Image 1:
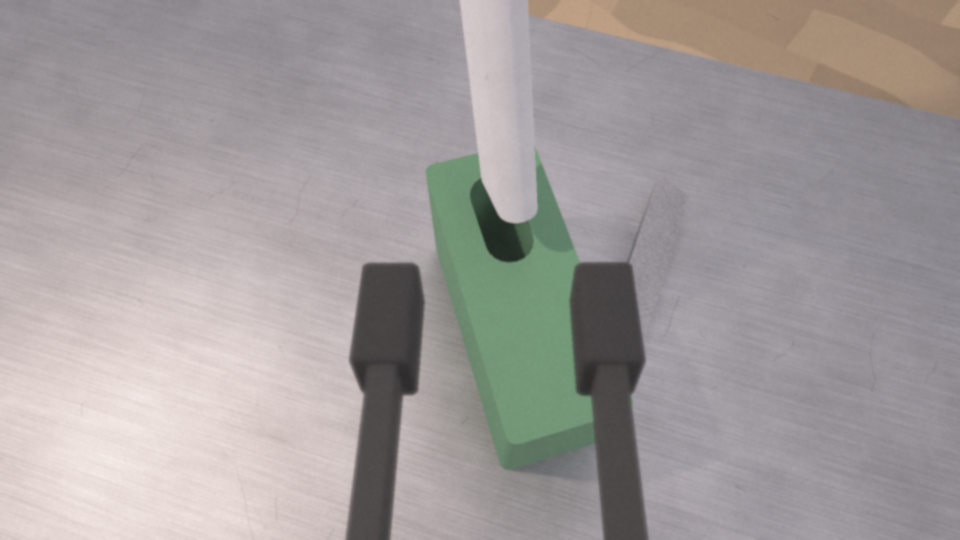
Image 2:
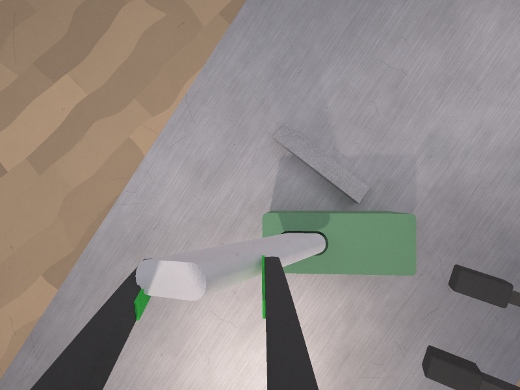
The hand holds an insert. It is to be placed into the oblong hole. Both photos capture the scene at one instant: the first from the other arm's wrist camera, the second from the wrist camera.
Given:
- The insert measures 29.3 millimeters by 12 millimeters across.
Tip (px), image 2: [302, 242]
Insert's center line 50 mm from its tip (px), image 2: [266, 252]
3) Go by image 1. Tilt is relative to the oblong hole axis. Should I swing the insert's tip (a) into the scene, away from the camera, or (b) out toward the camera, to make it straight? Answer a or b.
a
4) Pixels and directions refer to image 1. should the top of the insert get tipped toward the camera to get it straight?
yes
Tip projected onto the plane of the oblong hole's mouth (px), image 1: [506, 215]
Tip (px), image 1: [508, 192]
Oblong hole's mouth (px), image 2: [302, 243]
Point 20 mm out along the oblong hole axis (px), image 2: [302, 247]
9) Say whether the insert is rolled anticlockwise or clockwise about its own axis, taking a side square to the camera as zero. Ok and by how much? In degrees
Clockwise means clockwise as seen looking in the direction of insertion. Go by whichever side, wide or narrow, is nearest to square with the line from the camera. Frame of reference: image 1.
Anticlockwise, 15 degrees
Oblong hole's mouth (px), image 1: [501, 217]
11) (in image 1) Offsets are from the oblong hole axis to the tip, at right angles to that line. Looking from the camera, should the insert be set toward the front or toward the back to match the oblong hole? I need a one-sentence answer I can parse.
It should be set toward the front.
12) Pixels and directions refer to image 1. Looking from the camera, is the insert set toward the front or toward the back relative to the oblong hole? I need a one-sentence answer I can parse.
It is set toward the back.
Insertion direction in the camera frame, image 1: [-0.01, 0.39, 0.92]
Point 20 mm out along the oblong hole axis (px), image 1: [503, 186]
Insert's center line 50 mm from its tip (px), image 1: [495, 40]
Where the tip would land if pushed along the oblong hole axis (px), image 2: [302, 240]
